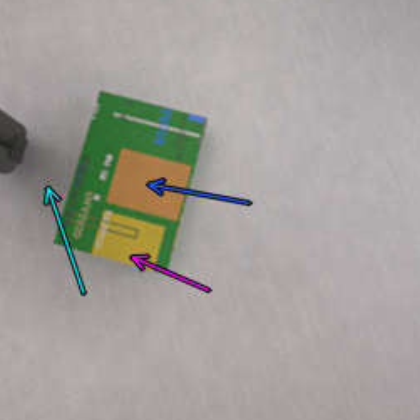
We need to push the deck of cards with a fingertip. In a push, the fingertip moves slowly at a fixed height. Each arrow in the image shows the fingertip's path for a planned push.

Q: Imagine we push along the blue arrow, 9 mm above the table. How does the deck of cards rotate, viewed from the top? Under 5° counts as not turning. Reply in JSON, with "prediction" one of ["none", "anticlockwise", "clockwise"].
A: {"prediction": "none"}
